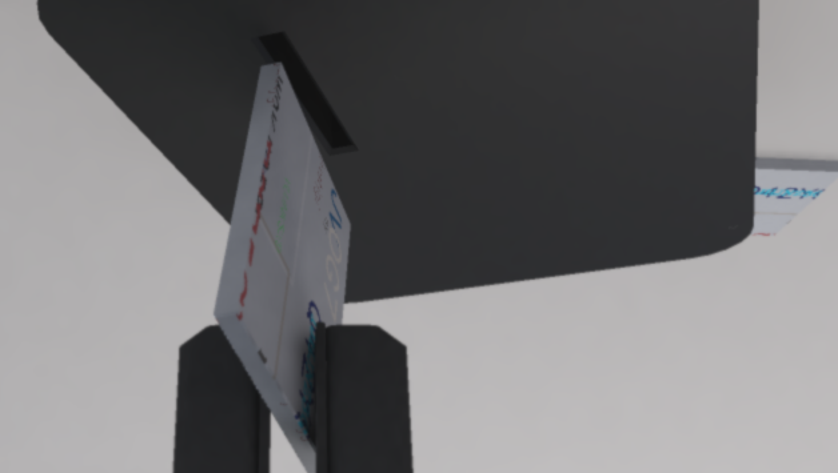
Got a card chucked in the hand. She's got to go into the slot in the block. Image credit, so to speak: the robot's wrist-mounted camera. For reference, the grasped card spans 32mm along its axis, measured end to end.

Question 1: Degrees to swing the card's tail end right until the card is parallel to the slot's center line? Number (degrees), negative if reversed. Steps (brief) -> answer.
Leading end at (308, 149)
30 mm back along its center line: (278, 382)
If it were straight, that would be at (311, 427)
The difference has a component of 31.2 px left
At about 11.09 px/mm, that's 31.2 / 11.09 = 2.8 mm
Its tail end leans asin(2.8 / 30) = 5° that way, so its leading end points right
Answer: 5
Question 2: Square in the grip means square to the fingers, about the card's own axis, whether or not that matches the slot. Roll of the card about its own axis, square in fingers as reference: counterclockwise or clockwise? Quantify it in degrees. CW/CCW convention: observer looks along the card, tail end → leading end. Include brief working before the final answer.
Across its leading end, its midline runs from (299, 150) to (318, 147)
Square in the fingers, that would run from (299, 148) to (318, 149)
So it's rolled about 19° counterclockwise
Answer: counterclockwise, 19°
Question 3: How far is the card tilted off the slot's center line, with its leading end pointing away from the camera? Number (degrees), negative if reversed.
17
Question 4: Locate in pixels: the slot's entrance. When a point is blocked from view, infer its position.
(308, 99)
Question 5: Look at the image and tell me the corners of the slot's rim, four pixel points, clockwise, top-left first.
(257, 40), (281, 35), (353, 149), (332, 152)
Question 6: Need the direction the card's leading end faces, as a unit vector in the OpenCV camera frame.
[0.10, -0.69, 0.72]
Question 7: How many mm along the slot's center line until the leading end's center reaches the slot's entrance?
6.7 mm
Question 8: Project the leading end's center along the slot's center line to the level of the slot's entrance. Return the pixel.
(308, 96)
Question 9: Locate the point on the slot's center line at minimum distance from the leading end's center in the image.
(309, 152)
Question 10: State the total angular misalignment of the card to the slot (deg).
18°
